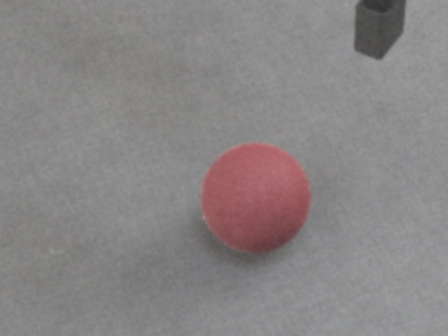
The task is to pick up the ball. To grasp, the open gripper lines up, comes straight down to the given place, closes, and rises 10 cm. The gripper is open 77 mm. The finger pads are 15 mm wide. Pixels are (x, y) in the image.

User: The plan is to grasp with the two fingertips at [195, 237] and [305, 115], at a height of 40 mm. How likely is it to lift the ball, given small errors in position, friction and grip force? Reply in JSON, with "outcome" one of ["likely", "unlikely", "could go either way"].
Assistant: {"outcome": "unlikely"}
